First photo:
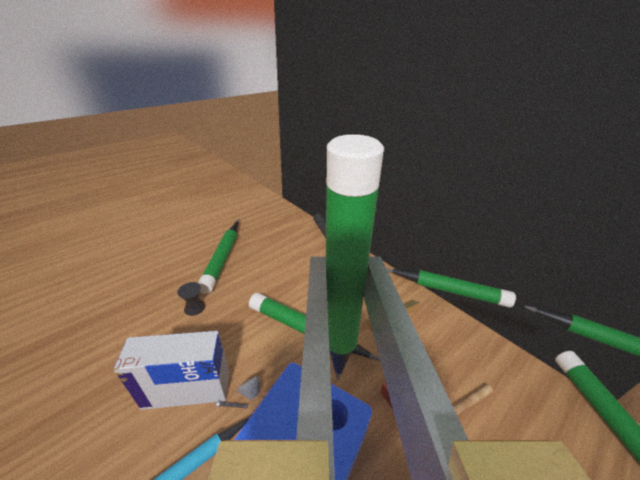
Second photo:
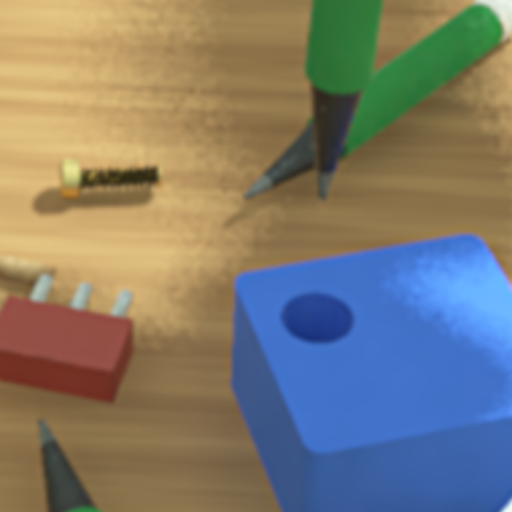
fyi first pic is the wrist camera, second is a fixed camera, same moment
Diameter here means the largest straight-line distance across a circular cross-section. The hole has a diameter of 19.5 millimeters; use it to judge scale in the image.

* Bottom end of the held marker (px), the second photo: (322, 198)
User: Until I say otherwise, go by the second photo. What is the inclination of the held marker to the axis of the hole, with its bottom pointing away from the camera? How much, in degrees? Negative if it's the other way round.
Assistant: 0
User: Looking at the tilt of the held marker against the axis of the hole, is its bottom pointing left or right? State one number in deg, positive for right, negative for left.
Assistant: -3
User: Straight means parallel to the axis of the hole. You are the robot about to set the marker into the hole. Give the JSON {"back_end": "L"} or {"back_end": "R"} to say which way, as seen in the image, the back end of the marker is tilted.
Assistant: {"back_end": "R"}
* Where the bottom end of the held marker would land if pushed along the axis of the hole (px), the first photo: (333, 411)
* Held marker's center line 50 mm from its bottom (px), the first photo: (341, 326)
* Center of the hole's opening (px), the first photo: (333, 414)
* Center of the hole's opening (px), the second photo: (317, 317)
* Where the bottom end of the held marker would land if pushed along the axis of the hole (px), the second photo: (313, 320)
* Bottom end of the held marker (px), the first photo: (338, 378)
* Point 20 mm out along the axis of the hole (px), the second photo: (321, 260)
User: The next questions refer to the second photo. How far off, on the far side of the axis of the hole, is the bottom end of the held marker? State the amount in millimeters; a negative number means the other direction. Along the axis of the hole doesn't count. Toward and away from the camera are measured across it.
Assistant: -1.2
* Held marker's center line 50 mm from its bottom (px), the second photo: (342, 37)
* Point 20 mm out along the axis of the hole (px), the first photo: (335, 399)
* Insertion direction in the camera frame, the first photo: [-0.04, 0.80, 0.60]
